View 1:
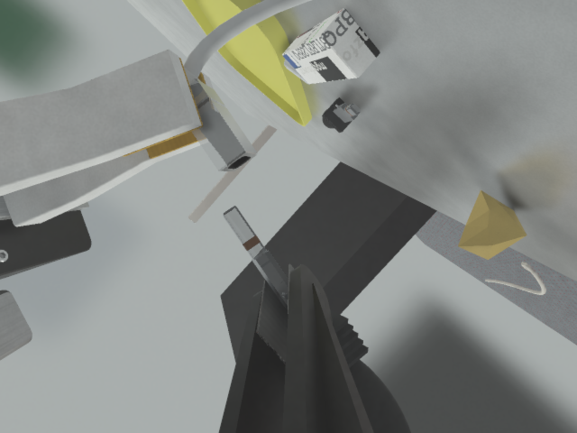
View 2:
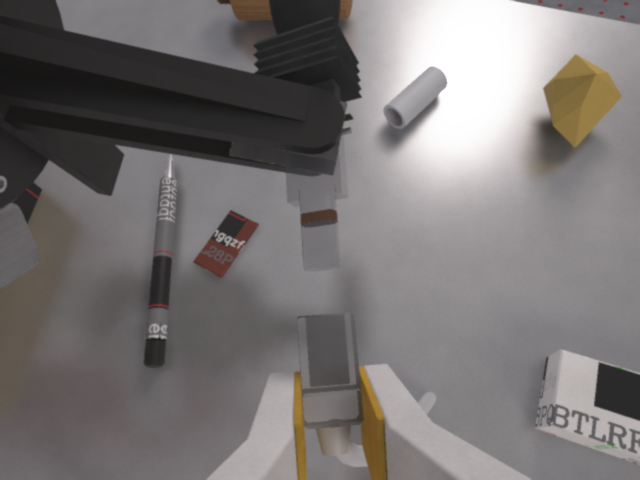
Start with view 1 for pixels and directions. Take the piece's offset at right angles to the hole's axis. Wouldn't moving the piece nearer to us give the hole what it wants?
Yes
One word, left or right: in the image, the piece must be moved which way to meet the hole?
right
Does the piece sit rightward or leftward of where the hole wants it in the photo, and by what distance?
Leftward, 10.2 mm
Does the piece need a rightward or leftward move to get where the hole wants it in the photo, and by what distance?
Rightward, 10.2 mm
